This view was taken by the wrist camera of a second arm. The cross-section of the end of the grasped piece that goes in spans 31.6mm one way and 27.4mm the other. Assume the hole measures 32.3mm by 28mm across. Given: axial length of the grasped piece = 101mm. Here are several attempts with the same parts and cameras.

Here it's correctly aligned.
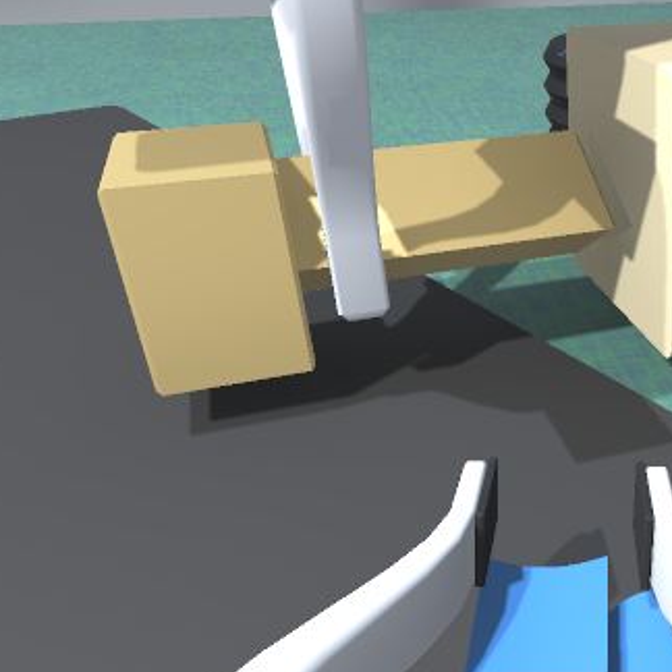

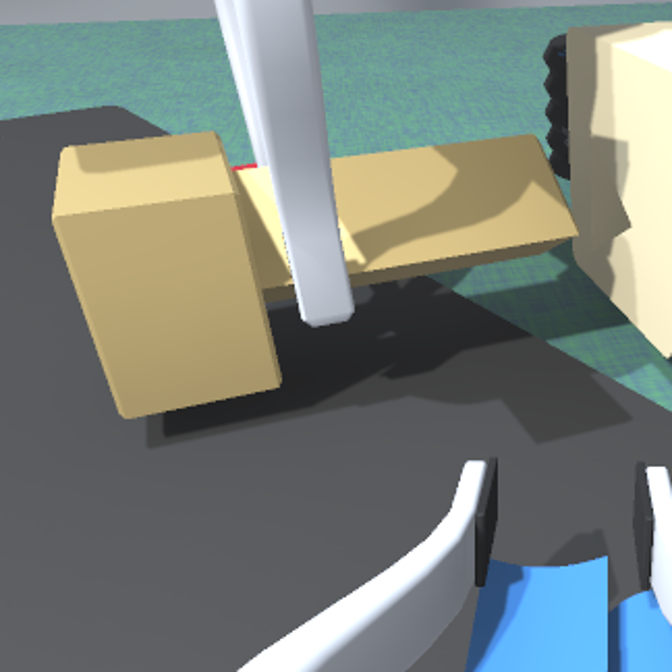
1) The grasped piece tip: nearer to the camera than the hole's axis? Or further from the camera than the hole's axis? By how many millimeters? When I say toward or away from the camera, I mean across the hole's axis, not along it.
Further, 2.8 mm

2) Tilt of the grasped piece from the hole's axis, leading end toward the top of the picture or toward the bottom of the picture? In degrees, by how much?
Up, 2 degrees

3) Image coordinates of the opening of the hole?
(603,202)

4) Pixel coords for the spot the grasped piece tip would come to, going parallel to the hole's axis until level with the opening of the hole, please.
(599,202)

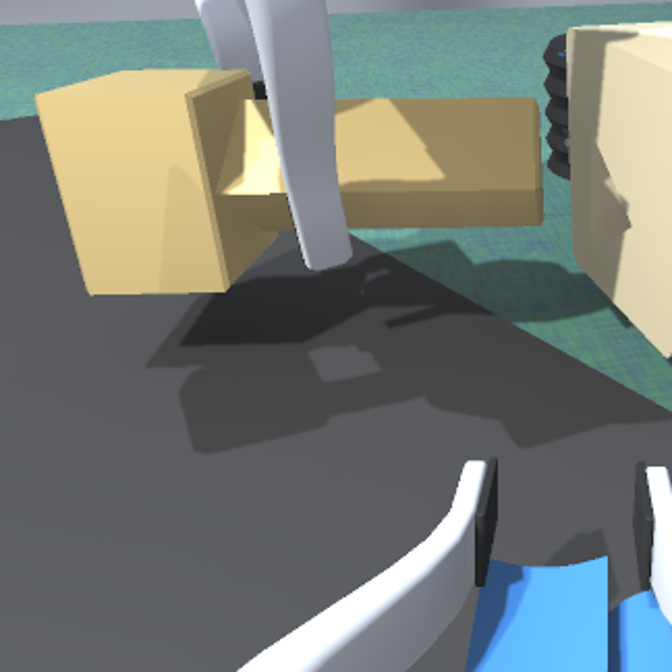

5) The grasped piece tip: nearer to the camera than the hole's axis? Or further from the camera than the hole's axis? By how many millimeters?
Further, 1.8 mm

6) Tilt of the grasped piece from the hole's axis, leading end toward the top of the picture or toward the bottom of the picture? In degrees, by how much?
Down, 6 degrees

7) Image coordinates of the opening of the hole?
(603,202)

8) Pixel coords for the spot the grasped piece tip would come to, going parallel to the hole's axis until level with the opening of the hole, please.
(596,165)

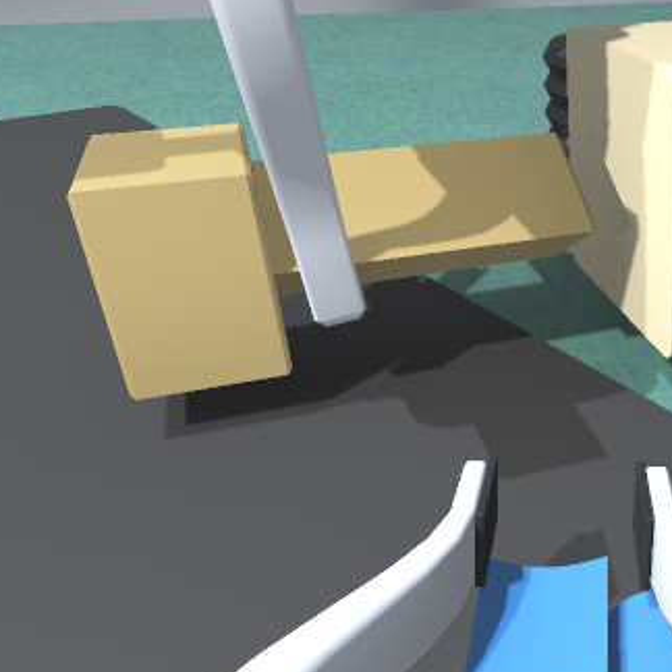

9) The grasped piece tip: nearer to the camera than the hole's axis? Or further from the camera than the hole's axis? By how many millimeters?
0.0 mm

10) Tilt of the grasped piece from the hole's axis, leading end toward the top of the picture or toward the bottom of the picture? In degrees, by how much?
0 degrees

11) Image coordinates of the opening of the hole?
(603,202)

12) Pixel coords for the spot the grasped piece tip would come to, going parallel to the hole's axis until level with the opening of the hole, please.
(603,202)

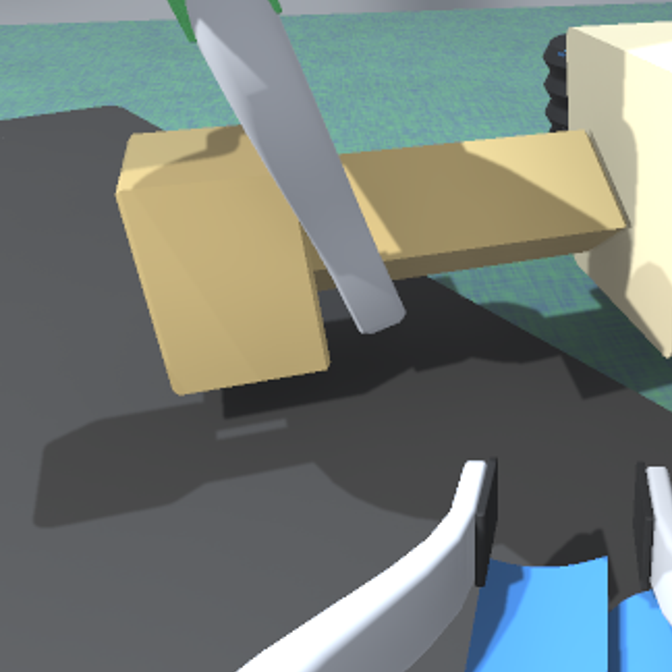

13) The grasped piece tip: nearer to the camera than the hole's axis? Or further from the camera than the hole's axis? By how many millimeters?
Further, 0.1 mm

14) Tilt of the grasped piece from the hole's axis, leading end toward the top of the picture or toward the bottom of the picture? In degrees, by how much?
0 degrees

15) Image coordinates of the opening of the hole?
(603,202)

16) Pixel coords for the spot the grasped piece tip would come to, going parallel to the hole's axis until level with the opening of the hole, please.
(603,202)

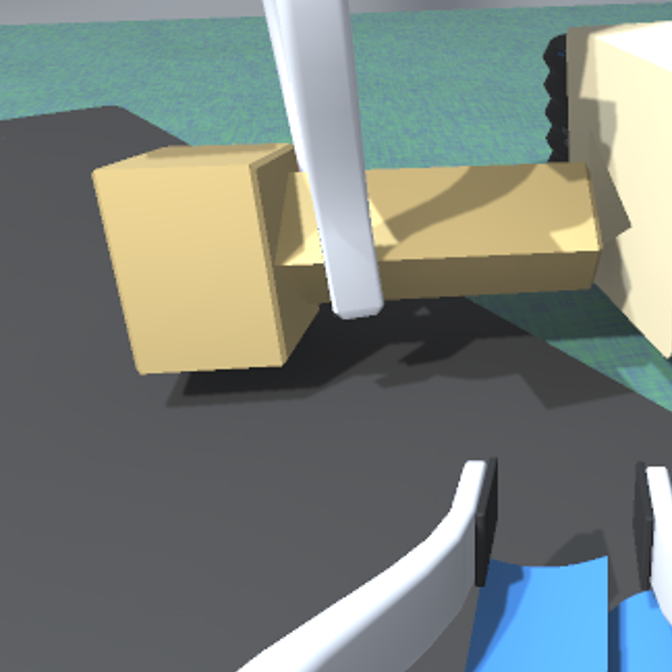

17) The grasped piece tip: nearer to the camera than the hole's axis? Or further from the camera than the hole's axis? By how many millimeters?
Nearer, 5.5 mm

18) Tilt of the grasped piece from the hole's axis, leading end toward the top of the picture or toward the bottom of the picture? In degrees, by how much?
Down, 5 degrees

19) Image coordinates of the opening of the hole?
(603,202)

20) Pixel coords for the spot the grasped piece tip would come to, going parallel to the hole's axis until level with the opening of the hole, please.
(615,231)

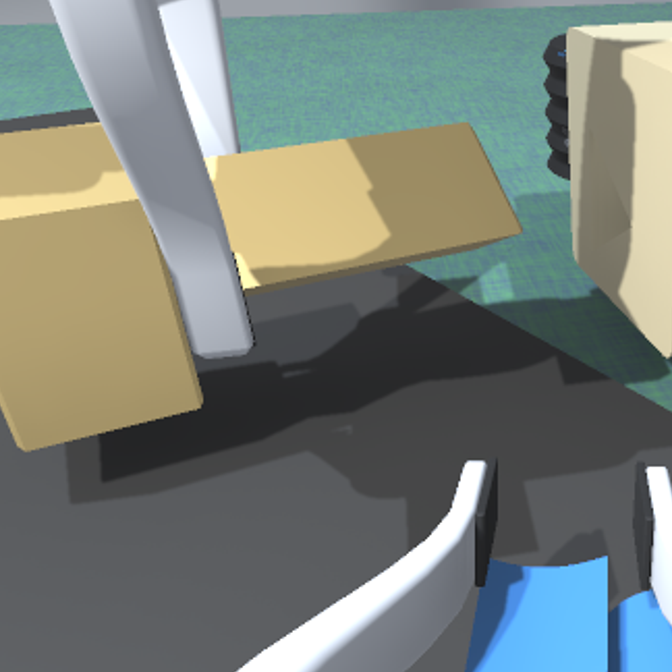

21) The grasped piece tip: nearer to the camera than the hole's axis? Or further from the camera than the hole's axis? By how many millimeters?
Nearer, 5.2 mm

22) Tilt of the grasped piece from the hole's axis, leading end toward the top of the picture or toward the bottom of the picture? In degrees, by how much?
Up, 3 degrees

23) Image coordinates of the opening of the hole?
(603,202)

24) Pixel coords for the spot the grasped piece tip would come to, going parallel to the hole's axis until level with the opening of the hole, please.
(609,187)

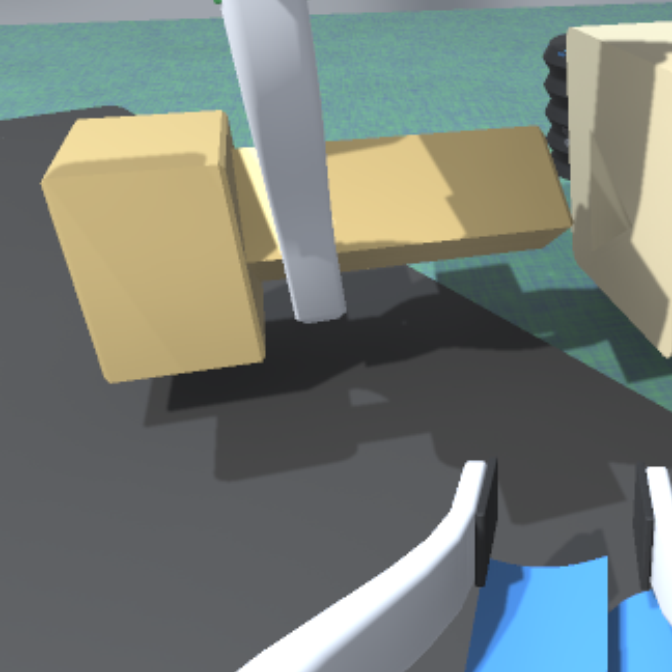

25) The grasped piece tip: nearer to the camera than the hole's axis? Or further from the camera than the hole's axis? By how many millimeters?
Further, 1.8 mm

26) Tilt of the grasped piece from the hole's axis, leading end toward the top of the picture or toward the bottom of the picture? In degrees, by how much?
Down, 1 degree

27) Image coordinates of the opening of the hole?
(603,202)

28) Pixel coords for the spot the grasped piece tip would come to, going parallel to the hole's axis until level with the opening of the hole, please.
(600,194)
